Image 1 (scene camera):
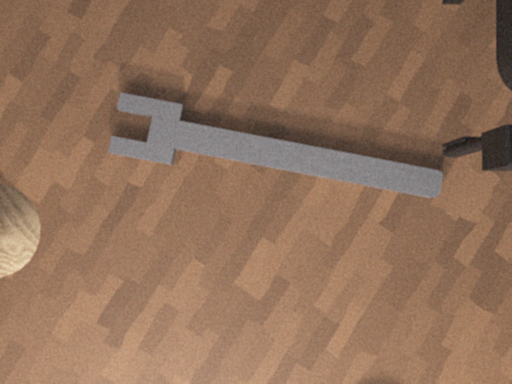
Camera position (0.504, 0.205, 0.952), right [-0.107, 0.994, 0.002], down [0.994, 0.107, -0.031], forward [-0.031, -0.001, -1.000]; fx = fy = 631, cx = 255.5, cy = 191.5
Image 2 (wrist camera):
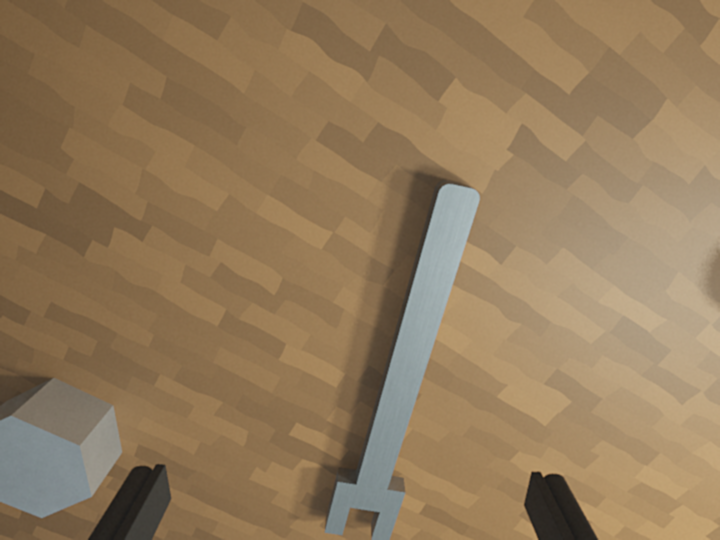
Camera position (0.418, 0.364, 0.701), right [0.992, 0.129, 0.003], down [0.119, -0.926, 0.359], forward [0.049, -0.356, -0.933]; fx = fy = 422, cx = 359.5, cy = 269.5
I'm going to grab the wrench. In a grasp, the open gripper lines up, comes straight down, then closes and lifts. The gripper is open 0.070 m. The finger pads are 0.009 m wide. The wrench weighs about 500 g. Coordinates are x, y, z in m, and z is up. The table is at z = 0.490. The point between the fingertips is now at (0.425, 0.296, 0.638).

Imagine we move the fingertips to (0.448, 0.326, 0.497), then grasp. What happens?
It swings in the fingers, since they grip too far from its center of mass.

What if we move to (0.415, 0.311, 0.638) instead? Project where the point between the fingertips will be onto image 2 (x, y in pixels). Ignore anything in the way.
(306, 419)

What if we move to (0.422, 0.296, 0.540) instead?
(346, 284)

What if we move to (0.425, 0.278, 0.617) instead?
(342, 464)

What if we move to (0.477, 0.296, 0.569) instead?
(498, 334)

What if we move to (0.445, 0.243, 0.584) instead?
(388, 472)

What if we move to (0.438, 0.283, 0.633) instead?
(403, 509)

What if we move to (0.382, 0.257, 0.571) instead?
(225, 398)
